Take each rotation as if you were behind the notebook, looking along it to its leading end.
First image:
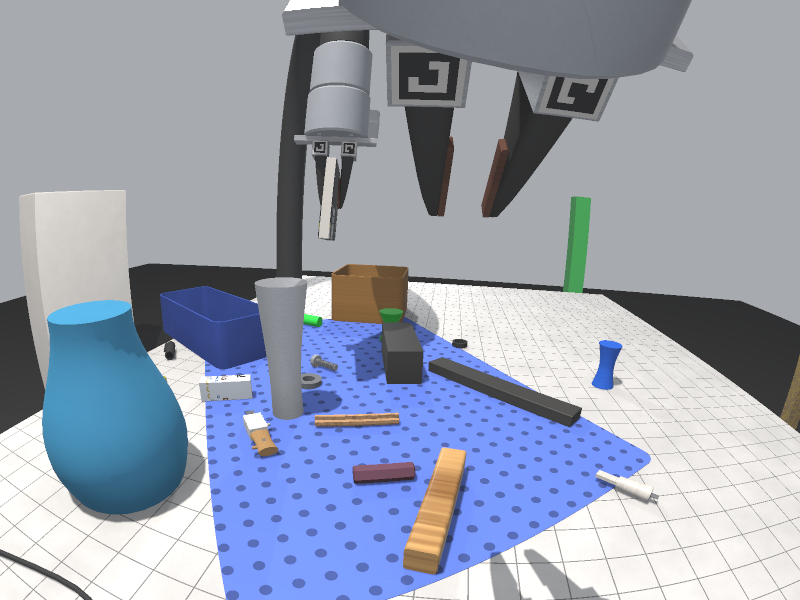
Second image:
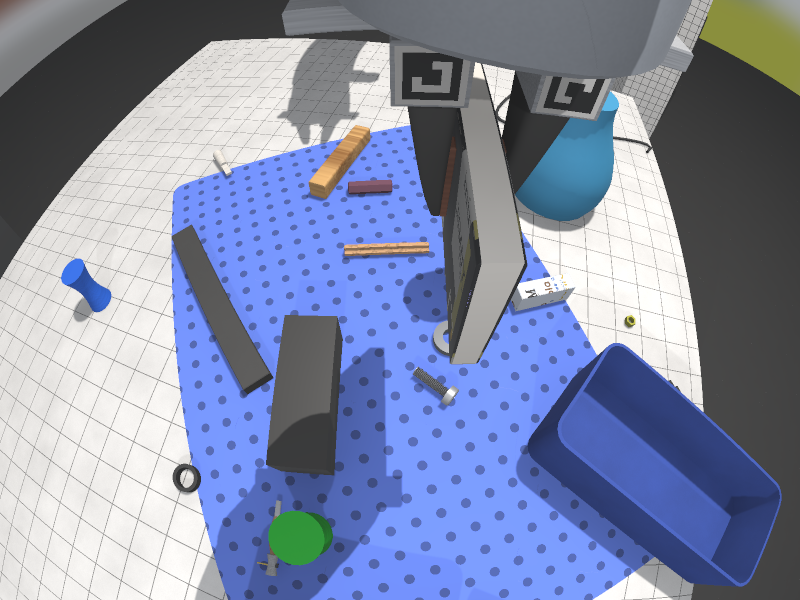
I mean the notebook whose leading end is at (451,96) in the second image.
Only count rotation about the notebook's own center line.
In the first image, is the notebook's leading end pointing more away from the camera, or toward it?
Toward
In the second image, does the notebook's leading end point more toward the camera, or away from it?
Away
